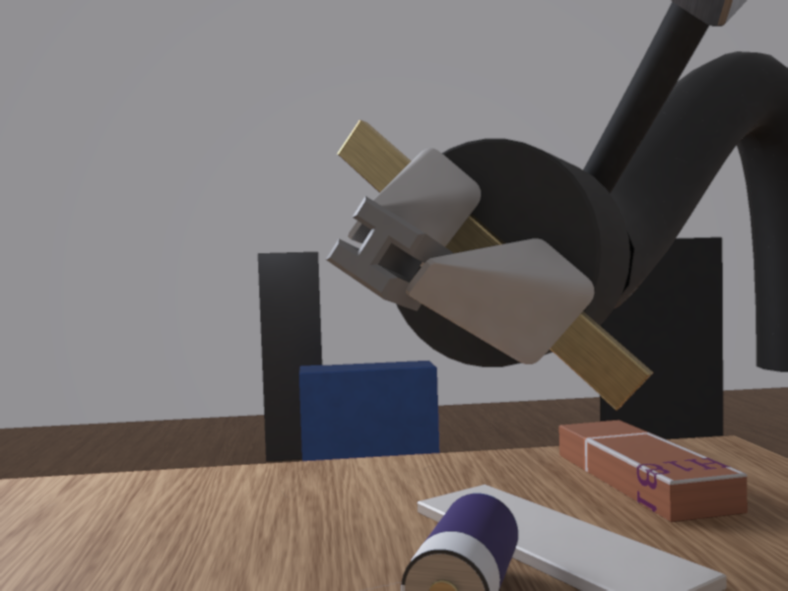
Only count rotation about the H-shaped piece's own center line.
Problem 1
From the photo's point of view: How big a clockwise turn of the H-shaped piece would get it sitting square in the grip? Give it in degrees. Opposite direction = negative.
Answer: +9.6
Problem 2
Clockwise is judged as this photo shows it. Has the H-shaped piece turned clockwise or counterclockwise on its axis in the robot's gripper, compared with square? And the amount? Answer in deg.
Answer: counterclockwise, 9.6 degrees
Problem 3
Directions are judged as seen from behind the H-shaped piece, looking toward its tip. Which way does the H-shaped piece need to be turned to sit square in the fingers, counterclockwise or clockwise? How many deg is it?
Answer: counterclockwise, 9.6 degrees
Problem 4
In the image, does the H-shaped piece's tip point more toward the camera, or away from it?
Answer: toward
